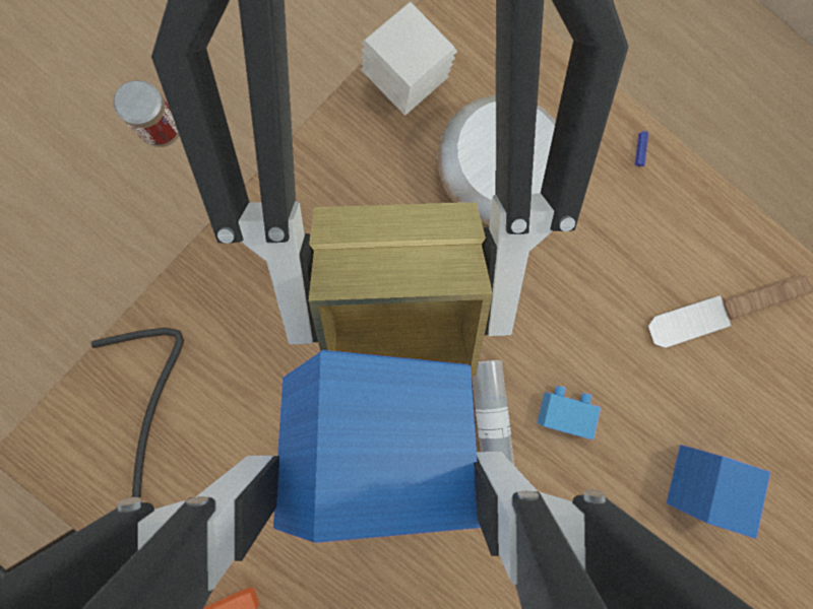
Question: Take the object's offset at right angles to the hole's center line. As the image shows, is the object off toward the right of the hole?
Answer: No
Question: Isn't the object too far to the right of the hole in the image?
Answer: No
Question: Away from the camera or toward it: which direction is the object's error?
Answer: Away from the camera.
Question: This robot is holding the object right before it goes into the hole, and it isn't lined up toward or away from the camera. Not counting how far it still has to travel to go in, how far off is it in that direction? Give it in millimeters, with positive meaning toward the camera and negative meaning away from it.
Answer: -1.0 mm
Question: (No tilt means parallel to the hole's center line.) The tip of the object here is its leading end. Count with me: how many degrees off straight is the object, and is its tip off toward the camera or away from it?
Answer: 21.7 degrees, toward the camera.
